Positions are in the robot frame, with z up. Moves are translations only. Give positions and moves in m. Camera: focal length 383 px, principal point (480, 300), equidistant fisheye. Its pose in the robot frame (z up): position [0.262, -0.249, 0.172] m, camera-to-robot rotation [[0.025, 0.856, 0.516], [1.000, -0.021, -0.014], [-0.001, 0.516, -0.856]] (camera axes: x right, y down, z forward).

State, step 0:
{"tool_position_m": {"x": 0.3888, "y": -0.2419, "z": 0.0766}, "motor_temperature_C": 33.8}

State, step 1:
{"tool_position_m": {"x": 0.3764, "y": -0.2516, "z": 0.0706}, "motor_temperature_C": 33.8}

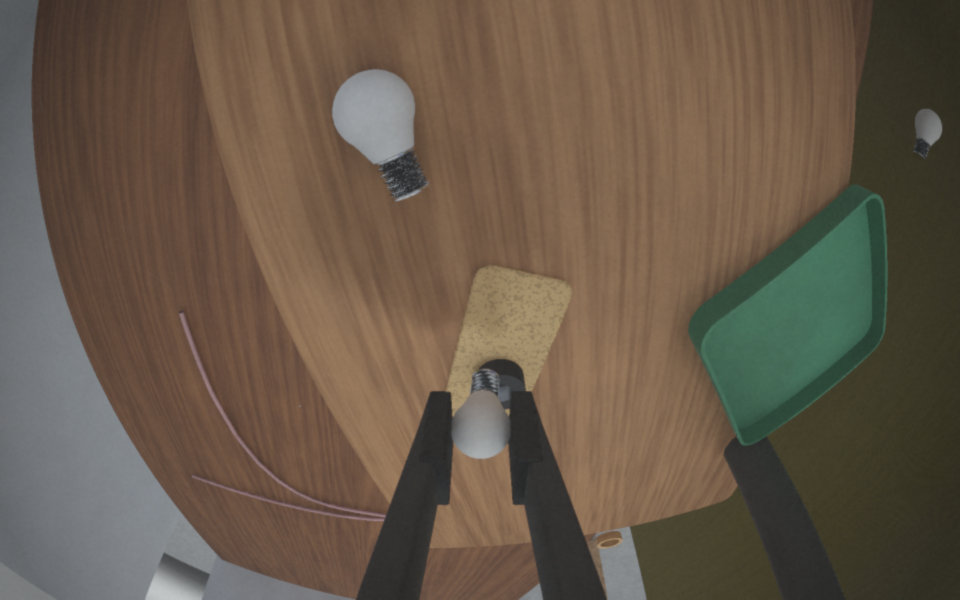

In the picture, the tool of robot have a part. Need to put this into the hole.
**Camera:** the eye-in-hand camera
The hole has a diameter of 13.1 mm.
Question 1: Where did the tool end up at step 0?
{"x": 0.3888, "y": -0.2419, "z": 0.0766}
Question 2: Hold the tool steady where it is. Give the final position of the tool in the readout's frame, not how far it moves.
{"x": 0.3764, "y": -0.2516, "z": 0.0706}
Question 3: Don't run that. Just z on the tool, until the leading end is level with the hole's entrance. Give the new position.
{"x": 0.3764, "y": -0.2516, "z": 0.0445}
